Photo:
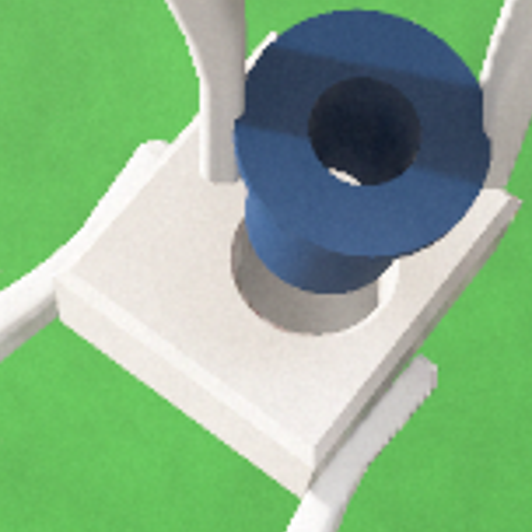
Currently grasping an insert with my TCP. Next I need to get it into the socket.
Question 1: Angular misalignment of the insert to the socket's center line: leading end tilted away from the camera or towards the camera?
away
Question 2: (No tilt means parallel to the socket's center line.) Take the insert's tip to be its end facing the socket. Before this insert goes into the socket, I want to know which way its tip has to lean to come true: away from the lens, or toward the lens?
Toward the lens
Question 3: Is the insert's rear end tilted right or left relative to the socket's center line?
right
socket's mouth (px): (314, 260)
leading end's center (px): (326, 215)
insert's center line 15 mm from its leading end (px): (348, 167)
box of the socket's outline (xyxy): [236, 190, 392, 332]
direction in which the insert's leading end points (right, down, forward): [-0.09, 0.15, 0.98]
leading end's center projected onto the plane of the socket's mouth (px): (314, 259)
